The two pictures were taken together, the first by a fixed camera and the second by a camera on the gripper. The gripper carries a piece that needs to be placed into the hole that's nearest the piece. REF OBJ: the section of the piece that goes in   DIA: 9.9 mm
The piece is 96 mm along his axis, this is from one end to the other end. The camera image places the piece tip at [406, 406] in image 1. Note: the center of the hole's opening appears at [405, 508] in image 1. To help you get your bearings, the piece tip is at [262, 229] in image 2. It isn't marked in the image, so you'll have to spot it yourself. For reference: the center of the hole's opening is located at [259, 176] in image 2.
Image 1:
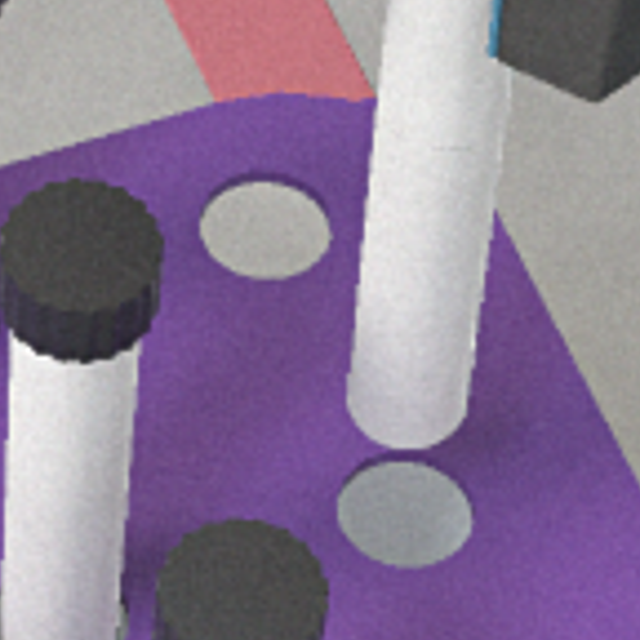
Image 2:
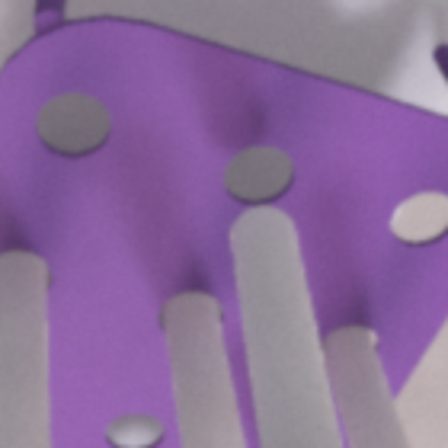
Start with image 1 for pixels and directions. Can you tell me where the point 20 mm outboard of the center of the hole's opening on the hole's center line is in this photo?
[430, 376]
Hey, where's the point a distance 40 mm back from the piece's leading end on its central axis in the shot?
[444, 88]
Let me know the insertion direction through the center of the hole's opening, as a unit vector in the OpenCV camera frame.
[0.01, 0.46, 0.89]
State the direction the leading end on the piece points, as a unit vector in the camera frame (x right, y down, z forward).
[0.03, 0.51, 0.86]
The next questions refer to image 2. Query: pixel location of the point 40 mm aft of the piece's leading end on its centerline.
[296, 418]
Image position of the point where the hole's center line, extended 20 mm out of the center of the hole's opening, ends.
[279, 252]
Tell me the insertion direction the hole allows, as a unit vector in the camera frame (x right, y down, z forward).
[-0.25, -0.54, 0.80]
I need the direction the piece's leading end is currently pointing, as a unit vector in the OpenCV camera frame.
[-0.20, -0.53, 0.82]
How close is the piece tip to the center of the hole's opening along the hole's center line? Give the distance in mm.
13.9 mm
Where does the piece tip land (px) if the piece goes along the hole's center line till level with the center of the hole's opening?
[249, 178]
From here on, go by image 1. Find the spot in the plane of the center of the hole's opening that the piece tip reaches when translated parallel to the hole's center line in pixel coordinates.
[389, 497]
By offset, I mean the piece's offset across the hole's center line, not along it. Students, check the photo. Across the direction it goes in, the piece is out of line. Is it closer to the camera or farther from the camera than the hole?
Farther
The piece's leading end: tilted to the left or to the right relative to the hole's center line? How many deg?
Right, 2.0°
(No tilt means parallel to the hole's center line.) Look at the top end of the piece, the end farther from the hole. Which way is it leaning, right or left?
Left
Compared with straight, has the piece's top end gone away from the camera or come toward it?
Away
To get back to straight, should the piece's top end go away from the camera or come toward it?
Toward
